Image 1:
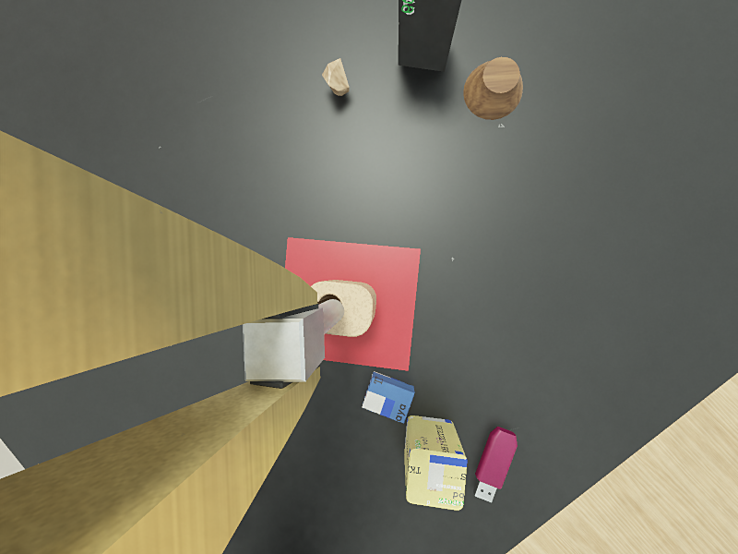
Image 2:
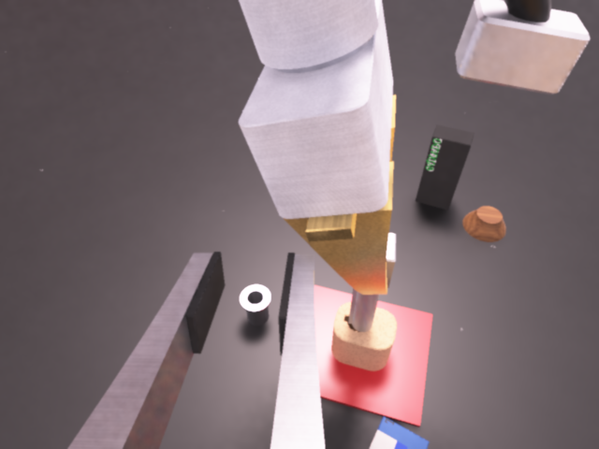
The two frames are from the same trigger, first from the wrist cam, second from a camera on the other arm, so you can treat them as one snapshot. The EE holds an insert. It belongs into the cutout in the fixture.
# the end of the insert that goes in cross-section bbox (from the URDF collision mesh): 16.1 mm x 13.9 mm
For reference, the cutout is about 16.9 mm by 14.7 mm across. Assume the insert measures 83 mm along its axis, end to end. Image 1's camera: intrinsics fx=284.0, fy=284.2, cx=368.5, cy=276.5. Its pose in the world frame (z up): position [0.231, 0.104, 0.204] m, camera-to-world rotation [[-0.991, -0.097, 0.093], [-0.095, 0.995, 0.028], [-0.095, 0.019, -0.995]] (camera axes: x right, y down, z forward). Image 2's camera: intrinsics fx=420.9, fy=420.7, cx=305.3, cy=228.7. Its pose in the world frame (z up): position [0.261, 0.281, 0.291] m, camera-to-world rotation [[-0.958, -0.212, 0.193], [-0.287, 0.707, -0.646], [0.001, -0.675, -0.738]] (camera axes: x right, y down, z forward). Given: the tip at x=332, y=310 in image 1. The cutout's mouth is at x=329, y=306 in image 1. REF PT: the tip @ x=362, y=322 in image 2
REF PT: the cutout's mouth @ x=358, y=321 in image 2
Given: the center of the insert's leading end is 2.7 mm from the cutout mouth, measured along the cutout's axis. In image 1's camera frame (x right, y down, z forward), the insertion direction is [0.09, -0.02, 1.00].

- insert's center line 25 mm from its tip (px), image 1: x=321, y=318
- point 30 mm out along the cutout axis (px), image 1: x=315, y=313
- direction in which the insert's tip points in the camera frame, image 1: [0.10, -0.03, 0.99]
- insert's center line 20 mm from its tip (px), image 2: x=365, y=307
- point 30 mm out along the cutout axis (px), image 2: x=362, y=296
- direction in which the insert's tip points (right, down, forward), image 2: [0.00, 0.67, 0.75]
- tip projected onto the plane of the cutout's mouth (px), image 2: x=361, y=324
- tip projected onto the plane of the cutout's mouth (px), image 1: x=333, y=310
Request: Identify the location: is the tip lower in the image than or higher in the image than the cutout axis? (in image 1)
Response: lower
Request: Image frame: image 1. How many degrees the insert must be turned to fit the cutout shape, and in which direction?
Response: 7° clockwise
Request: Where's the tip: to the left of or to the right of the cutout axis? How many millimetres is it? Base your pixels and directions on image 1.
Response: right, 2.7 mm
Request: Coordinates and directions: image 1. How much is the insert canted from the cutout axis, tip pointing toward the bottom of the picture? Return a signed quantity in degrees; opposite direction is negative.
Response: -1
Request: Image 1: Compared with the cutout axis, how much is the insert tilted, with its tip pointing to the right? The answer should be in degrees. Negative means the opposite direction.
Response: 0
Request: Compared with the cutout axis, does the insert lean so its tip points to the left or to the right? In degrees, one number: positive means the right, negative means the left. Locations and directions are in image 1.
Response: 0
